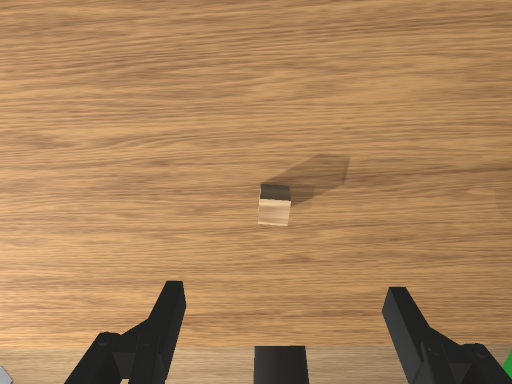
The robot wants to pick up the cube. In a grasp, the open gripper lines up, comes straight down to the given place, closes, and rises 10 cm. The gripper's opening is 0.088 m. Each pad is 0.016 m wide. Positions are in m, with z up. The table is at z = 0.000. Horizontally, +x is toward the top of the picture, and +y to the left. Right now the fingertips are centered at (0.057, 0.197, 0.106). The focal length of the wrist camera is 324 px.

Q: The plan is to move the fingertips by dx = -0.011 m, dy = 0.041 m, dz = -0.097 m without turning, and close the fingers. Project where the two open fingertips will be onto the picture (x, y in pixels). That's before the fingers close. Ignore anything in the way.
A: (159, 197) and (282, 200)

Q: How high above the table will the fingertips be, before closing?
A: 0.008 m

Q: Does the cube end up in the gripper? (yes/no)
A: no
